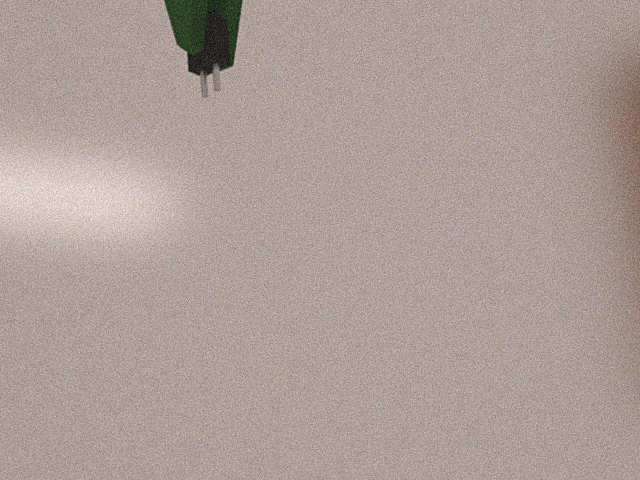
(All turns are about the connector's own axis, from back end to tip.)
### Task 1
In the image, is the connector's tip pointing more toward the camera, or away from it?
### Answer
toward

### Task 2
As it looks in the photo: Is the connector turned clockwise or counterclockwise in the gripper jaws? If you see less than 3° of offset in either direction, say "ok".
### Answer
counterclockwise
